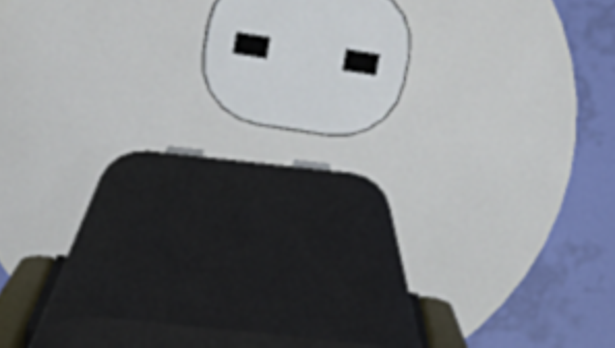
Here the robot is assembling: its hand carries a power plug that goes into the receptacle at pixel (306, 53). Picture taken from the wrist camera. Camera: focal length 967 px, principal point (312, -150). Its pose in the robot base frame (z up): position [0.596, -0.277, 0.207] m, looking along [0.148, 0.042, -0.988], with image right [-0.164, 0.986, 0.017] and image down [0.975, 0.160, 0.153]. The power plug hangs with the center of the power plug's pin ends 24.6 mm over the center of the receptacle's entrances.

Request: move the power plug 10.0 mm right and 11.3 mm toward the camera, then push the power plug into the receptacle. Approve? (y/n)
No. Twist the power plug 2° clockwise, as seen from its rear end. Then make that move, and slide it straight in.
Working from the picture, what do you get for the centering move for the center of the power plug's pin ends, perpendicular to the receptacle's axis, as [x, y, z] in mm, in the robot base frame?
[-12.4, 8.6, 0.0]
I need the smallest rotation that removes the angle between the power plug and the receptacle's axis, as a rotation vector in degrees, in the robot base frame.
[0, 2, 0]
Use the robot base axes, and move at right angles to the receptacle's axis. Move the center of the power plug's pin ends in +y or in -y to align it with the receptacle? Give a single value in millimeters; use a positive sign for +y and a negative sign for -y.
8.6
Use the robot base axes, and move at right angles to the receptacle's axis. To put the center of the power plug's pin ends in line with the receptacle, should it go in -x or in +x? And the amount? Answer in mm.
-x, 12.4 mm
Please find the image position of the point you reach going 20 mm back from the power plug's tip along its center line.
(242, 221)
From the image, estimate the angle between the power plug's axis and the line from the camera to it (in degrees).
25°
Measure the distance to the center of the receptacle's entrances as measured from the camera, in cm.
19.6 cm
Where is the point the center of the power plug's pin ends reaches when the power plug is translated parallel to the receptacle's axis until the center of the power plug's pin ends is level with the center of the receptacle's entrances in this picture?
(253, 105)
